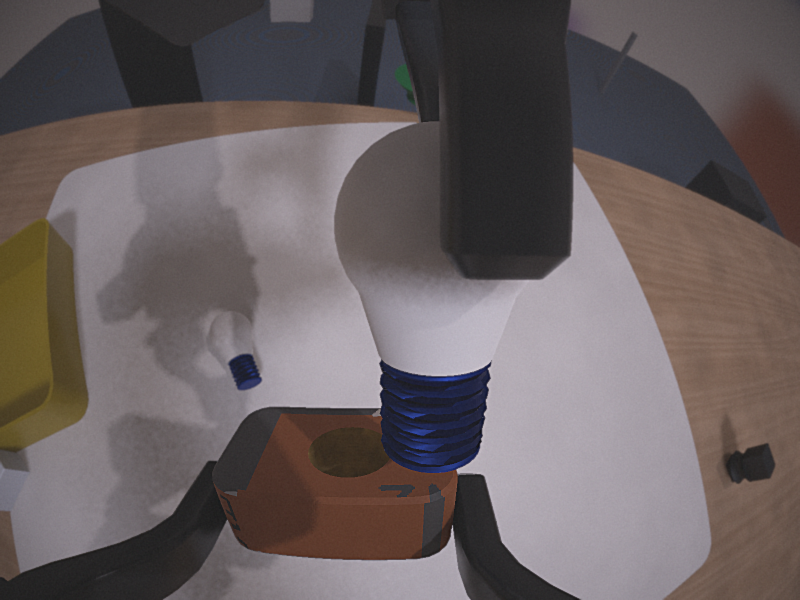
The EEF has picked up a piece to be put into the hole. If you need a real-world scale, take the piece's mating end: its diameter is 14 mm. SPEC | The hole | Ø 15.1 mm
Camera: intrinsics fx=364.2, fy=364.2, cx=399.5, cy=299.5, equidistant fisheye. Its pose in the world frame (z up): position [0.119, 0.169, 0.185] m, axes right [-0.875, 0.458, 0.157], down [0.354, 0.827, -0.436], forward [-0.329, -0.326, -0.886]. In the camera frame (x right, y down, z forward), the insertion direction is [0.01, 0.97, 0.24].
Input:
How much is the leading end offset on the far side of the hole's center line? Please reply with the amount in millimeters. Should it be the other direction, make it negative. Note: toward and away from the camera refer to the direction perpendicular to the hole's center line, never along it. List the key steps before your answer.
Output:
Leading end at (431, 443), hole at (349, 450)
Gap along the axis ≈ 10.3 mm
Pushed straight in, it lands at (428, 495)
Its miss has a component of 47.2 px towards the camera
Scale that way ≈ 3.85 px/mm
Offset = 47.2 / 3.85 = 12.3 mm
So: -12.3
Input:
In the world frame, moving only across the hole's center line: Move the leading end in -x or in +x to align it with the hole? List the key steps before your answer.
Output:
Move right ≈ -12.7 mm, along [-0.90, 0.43, 0.12]
Move away from the camera ≈ 12.3 mm, along [-0.36, -0.54, -0.76]
x: -12.7 × -0.9 + 12.3 × -0.36 = 7.0 mm
So: +x
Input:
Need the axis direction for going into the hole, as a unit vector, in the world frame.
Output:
[0.26, 0.73, -0.64]
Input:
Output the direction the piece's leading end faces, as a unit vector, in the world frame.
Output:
[0.26, 0.72, -0.64]
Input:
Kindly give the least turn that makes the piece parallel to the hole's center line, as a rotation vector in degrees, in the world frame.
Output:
[0, 0, 0]
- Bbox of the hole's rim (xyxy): [308, 427, 391, 477]
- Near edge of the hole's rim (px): (347, 477)
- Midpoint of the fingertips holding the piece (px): (468, 253)
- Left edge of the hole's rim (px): (308, 449)
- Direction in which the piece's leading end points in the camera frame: [0.00, 0.97, 0.25]
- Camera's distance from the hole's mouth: 6.7 cm
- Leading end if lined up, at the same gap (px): (345, 401)
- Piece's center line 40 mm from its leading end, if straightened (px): (436, 129)
